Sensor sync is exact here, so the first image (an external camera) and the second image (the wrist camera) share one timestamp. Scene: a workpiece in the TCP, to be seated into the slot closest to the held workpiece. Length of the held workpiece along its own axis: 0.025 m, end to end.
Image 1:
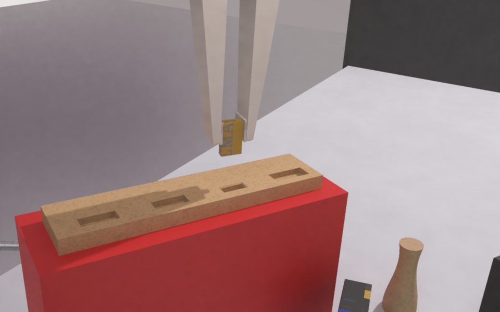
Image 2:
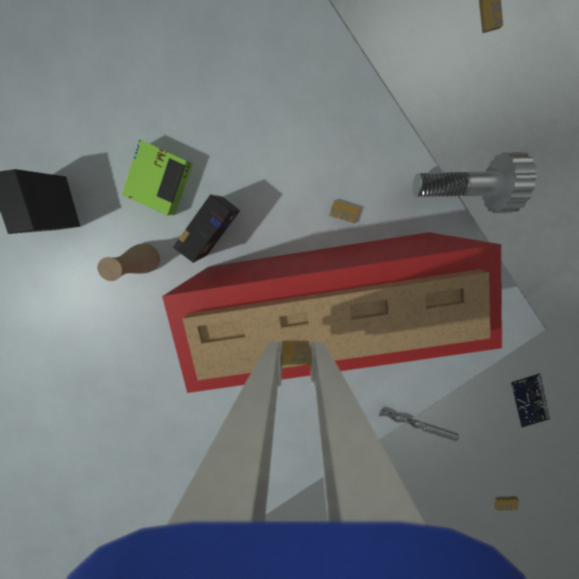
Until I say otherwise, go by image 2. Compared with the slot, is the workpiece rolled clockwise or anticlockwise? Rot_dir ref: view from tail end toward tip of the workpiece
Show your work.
Across its tip, its midline runs from (282, 344) to (308, 344)
Matched to the slot, that would run from (282, 346) to (308, 342)
So it's rolled about 9° clockwise
=> Clockwise
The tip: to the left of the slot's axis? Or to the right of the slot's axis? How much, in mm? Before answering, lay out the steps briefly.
Tip at (295, 344), slot at (294, 320)
Gap along the axis ≈ 21.6 mm
Pushed straight in, it lands at (295, 330)
Its miss has a component of 1.2 px to the right
Scale that way ≈ 1.65 px/mm
Offset = 1.2 / 1.65 = 0.7 mm
=> Right, 0.7 mm
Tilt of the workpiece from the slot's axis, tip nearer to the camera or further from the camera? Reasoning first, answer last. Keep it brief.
If it were straight, the workpiece would be seen about 23° from end-on
It's seen about 17° from end-on
Its tail end leans 23 - 17 = 6° nearer to the camera, so its tip points further from the camera
=> Further
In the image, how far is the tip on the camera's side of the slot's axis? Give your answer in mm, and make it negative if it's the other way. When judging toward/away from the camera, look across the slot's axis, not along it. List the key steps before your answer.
Image 2: tip at (295, 344), slot at (294, 320)
Image 1: tip at (230, 153), slot at (233, 187)
Let g be the gap along the axis, d the offset away from image 2's camera, and s the offset to the right in image 2
s ≈ 0.7 mm
In image 2 it looks 12.9 mm out along the axis: 0.32 g + 0.95 d - 0.01 s = 12.9
In image 1 it looks 21.8 mm out along the axis: 0.89 g + 0.43 d - 0.17 s = 21.8
Solving: g = 21.6 mm, d = 6.3 mm
=> -6.3
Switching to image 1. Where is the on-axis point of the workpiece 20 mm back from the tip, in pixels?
(231, 126)
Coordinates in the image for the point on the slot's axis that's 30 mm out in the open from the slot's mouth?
(234, 145)
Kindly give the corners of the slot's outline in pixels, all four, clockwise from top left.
(220, 187), (241, 182), (246, 186), (224, 191)
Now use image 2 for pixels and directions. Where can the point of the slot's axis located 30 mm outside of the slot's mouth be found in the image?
(294, 339)
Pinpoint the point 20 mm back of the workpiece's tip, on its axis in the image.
(296, 356)
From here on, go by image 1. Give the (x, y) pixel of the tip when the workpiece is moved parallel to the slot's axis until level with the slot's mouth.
(228, 183)
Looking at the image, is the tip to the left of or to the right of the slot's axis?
Left
